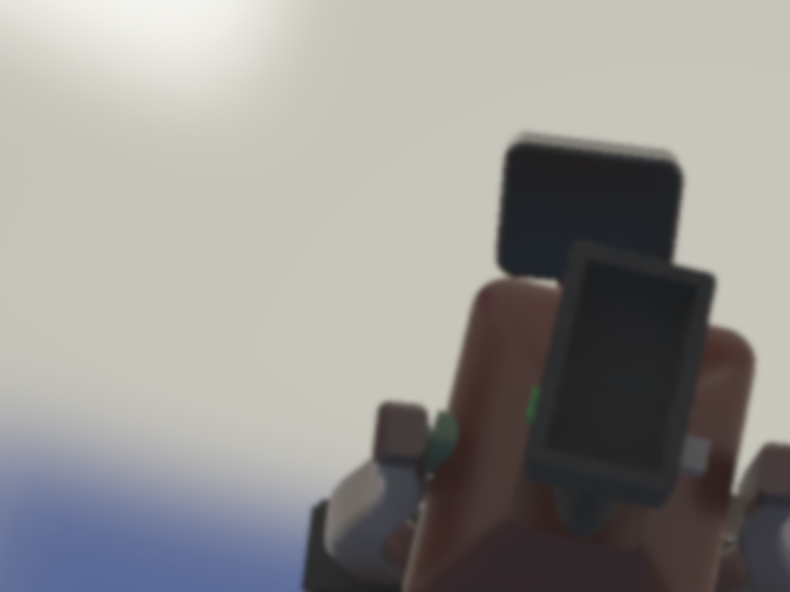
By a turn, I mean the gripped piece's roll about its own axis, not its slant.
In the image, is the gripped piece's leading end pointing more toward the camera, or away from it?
Toward
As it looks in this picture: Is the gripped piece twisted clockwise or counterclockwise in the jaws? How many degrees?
Clockwise, 7°
